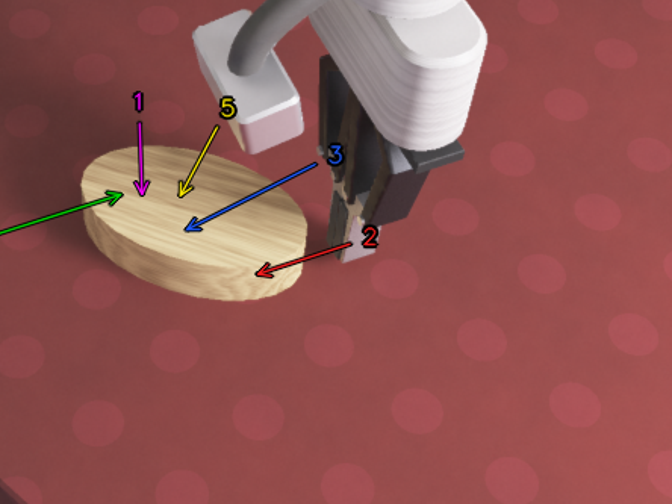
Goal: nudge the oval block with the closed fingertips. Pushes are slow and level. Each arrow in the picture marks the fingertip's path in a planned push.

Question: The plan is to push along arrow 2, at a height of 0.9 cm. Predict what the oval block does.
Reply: It slides, and turns clockwise by about 20° (seen from above).
